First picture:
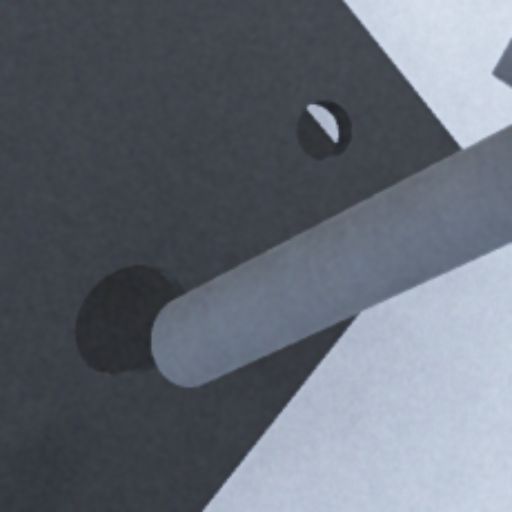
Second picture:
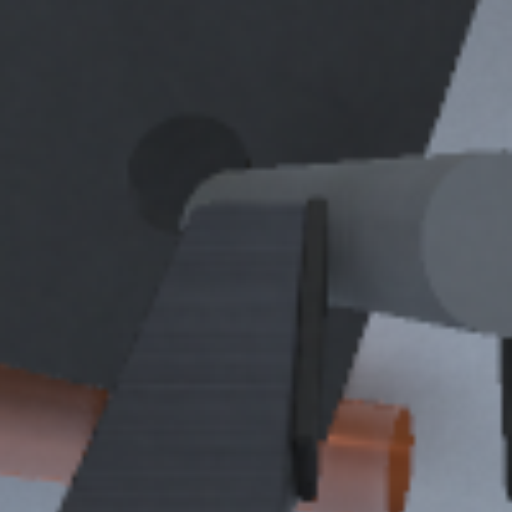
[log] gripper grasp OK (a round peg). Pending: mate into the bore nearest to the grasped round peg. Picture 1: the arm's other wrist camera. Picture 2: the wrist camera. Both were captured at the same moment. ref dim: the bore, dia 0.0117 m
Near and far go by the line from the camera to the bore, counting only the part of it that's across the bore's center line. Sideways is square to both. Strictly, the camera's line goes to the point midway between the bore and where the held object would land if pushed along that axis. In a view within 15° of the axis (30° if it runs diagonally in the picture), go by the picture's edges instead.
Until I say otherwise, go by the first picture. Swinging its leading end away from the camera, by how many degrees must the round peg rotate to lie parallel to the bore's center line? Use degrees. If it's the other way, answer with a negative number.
14

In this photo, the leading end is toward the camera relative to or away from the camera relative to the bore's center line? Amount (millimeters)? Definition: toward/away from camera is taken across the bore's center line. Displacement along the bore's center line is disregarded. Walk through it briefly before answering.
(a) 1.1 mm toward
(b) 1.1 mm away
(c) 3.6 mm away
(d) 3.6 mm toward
The first picture: leading end at (190, 340), bore at (134, 319)
The second picture: leading end at (232, 226), bore at (188, 175)
Let g be the gap along the axis, d the offset away from the first picture's camera, and s the offset downward in the first picture
s ≈ 0.8 mm
In the first picture it looks 6.0 mm out along the axis: 0.27 g + 0.96 d - 0.01 s = 6.0
In the second picture it looks 4.6 mm out along the axis: 0.44 g - 0.09 d + 0.9 s = 4.6
Solving: g = 9.5 mm, d = 3.6 mm
So: c

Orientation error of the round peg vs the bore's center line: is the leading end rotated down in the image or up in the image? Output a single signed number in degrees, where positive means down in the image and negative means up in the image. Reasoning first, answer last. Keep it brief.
Leading end at (190, 340)
30 mm back along its center line: (404, 235)
If it were straight, that would be at (316, 369)
The difference has a component of 155.7 px up in the image
At about 12.82 px/mm, that's 155.7 / 12.82 = 12.1 mm
Its tail end leans asin(12.1 / 30) = 24° that way, so its leading end points down in the image
So: 24

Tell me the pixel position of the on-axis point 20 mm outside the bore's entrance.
(193, 332)

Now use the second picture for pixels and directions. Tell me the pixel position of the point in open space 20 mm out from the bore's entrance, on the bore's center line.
(195, 287)

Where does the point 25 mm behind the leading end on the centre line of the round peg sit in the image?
(295, 230)

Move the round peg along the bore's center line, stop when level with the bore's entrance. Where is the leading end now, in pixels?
(227, 174)

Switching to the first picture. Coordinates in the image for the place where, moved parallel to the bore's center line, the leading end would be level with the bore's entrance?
(162, 333)
